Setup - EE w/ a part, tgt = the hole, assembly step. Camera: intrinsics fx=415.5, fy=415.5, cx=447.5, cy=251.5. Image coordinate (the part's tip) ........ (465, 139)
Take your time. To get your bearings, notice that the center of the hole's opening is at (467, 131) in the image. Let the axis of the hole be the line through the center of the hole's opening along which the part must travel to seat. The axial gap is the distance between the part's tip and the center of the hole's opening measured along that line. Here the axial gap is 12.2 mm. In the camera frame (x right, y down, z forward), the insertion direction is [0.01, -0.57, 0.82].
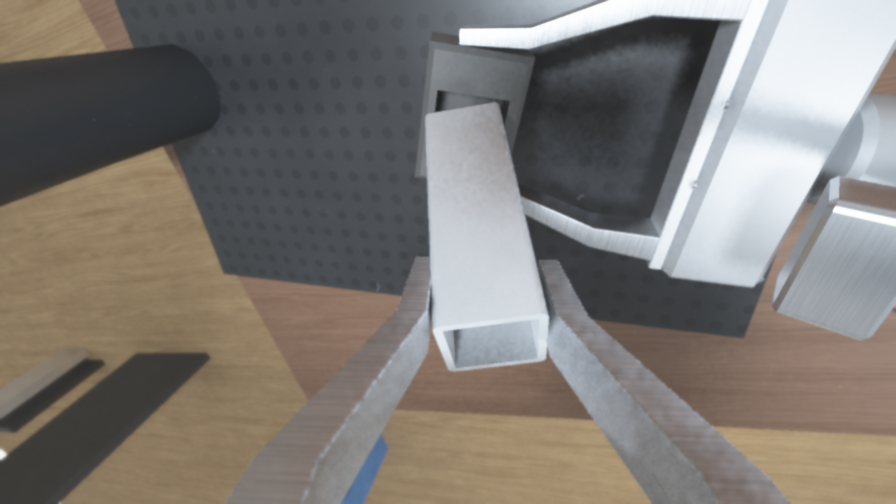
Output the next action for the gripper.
Swing the part's back end 2 degrees to the left and 17 degrees nearer to the camera, pivoting on its tip. Twist it 18 degrees clockwise, as seen from its back end. Shift the part 1 mm to the right and 1 mm further from the camera. Then guide it straight in.
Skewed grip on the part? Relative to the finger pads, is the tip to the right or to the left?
Left
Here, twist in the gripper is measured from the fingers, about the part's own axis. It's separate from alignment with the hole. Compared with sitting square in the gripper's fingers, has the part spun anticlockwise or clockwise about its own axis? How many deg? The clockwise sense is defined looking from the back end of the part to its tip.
Anticlockwise, 9 degrees
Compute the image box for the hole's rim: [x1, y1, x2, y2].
[428, 89, 510, 168]
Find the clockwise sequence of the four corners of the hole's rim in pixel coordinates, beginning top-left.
(437, 89), (510, 100), (494, 168), (428, 159)
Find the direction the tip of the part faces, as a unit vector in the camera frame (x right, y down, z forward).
[-0.06, -0.78, 0.62]
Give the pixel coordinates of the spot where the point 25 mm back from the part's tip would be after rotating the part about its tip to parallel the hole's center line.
(467, 162)
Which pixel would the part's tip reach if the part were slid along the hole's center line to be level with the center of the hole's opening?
(465, 129)
